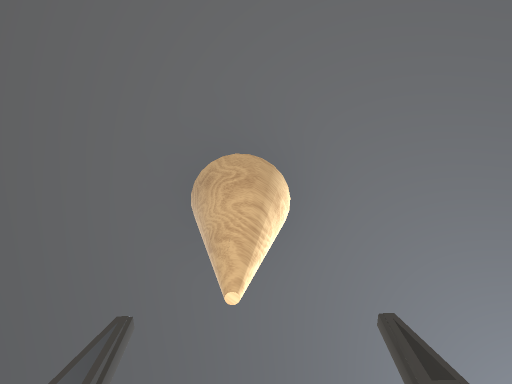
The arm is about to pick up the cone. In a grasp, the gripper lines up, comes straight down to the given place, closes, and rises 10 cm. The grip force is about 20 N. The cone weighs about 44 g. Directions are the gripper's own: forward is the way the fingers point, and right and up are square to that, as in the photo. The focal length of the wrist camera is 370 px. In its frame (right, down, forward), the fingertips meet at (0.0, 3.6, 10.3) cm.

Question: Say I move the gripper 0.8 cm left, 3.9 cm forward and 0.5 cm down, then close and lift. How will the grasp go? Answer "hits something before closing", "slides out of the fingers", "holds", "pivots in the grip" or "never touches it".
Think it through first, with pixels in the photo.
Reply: Open fingertips: (144, 266) and (322, 264)
Their height above the table: 6.4 cm
Way in: clear.
The fingers overlap it by 2.3 cm from their tips.
Width at the pads: 1.7 cm
Once gripped, the pads press on it about 15° from head-on.
Weight: about 44 g
Center of mass: (239, 219), 0.1 cm horizontally from the middle of where it's gripped
The pads can hold that.
Answer: holds

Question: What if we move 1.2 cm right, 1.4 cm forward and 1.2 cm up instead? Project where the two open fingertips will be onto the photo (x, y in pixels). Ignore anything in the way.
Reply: (182, 257) and (406, 255)
